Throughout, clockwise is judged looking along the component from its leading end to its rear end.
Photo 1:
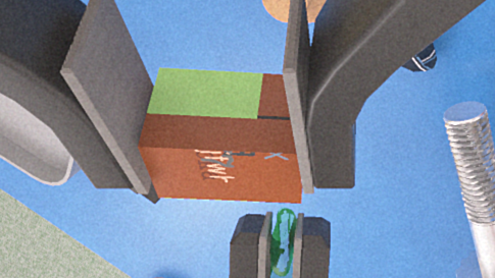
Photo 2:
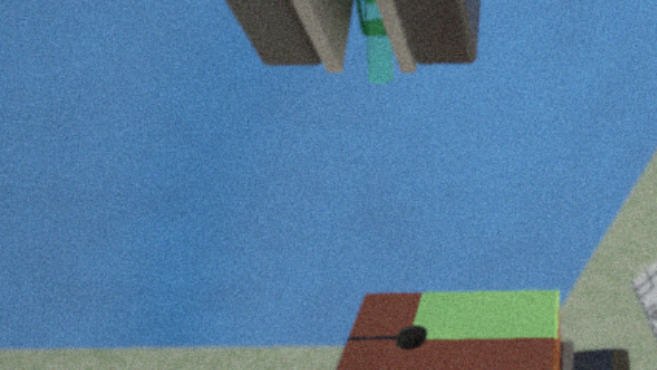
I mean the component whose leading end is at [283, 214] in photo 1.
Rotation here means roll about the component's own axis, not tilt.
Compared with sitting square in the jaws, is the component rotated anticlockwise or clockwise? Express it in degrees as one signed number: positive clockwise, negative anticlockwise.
12
